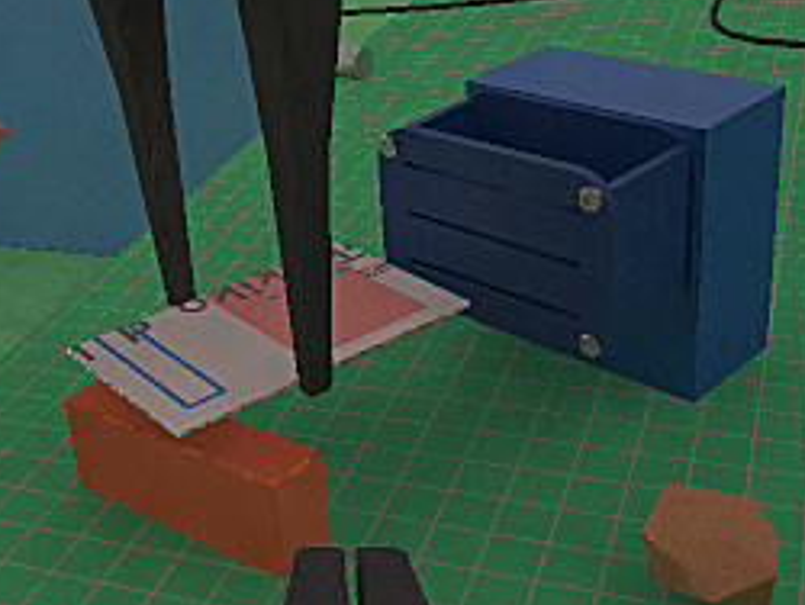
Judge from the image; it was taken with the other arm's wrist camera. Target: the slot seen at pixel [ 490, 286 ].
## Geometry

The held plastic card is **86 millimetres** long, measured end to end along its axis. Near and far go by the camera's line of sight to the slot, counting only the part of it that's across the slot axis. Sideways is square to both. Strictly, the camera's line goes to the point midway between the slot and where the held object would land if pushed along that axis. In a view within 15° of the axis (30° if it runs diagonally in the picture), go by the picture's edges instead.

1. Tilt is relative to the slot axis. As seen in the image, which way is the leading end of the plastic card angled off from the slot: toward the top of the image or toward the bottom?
bottom

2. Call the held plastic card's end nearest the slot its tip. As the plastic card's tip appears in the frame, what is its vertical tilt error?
Tip tilted down

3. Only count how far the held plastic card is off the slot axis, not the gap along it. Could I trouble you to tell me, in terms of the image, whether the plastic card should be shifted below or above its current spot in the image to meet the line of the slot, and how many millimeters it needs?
Below, 14.6 mm

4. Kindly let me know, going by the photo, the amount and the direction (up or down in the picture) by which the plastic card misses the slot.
Up, 14.6 mm

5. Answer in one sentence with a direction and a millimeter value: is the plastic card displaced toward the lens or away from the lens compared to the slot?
It is displaced 20.1 mm away from the lens.

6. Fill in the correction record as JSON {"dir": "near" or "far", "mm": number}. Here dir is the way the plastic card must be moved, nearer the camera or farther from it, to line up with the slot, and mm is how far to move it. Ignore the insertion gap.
{"dir": "near", "mm": 20.1}

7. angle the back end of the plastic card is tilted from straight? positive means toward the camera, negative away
-6°
